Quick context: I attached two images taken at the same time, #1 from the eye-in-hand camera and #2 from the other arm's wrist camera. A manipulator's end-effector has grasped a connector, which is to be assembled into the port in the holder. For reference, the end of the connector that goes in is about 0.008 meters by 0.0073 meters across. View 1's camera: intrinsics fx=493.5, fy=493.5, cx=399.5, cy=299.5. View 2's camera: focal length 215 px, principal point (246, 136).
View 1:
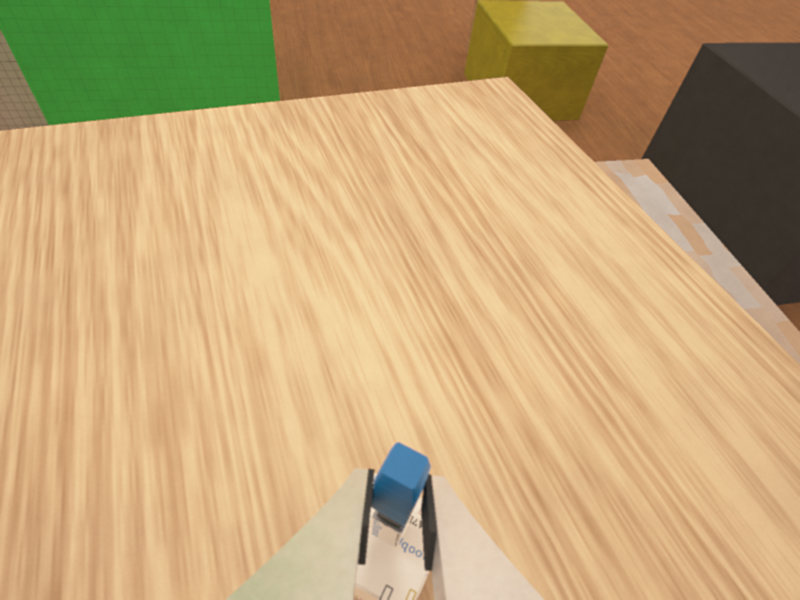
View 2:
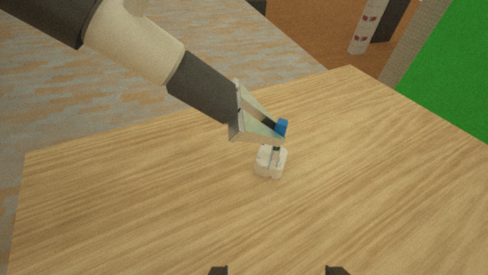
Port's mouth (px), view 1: (393, 511)
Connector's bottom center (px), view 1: (393, 510)
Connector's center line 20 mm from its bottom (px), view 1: (398, 490)
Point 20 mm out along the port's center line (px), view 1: (398, 491)
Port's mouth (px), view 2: (276, 147)
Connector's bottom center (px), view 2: (276, 146)
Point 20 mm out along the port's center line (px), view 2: (279, 136)
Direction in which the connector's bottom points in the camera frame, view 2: [-0.07, 0.69, 0.72]
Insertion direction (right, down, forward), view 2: [-0.07, 0.69, 0.72]
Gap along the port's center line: 2.8 mm
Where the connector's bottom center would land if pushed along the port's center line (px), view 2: (276, 147)
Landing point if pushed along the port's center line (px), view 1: (392, 513)
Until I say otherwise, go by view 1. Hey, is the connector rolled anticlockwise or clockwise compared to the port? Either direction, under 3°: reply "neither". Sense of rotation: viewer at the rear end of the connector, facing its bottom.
neither
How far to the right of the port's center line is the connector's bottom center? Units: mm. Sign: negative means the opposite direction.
-0.1
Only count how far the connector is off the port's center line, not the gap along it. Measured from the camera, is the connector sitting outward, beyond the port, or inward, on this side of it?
Inward
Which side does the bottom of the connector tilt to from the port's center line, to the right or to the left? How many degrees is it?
0°
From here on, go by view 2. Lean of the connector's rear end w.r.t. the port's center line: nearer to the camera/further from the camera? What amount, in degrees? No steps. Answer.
0°
